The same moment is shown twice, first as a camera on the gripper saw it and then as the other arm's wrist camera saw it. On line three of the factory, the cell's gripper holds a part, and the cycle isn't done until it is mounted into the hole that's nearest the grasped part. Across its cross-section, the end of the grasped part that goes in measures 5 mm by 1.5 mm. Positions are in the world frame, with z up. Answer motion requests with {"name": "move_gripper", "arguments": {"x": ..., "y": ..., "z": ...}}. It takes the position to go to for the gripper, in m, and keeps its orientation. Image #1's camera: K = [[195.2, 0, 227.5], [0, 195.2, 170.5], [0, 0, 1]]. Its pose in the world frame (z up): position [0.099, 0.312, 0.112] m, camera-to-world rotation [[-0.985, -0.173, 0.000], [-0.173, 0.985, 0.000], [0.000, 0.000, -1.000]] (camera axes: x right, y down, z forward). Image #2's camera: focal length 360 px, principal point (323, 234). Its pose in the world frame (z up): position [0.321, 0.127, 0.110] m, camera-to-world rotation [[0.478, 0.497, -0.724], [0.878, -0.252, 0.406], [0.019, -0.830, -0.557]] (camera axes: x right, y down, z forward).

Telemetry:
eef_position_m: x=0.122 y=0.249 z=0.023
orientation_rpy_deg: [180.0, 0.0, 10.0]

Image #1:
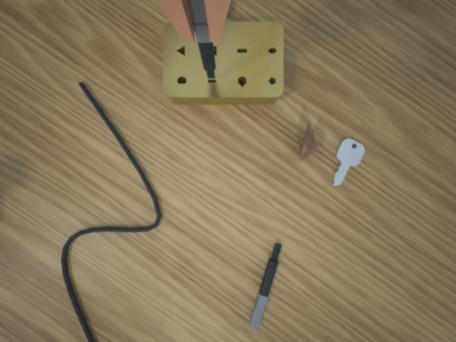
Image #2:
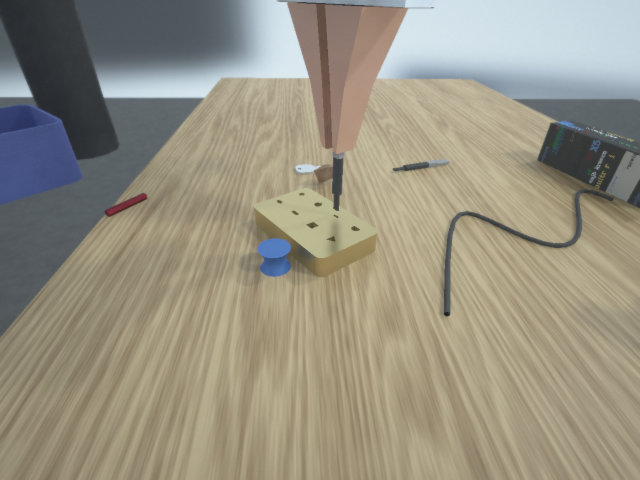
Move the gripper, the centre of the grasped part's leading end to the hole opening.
{"name": "move_gripper", "arguments": {"x": 0.122, "y": 0.249, "z": 0.018}}

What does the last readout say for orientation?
[180.0, 0.0, 10.0]
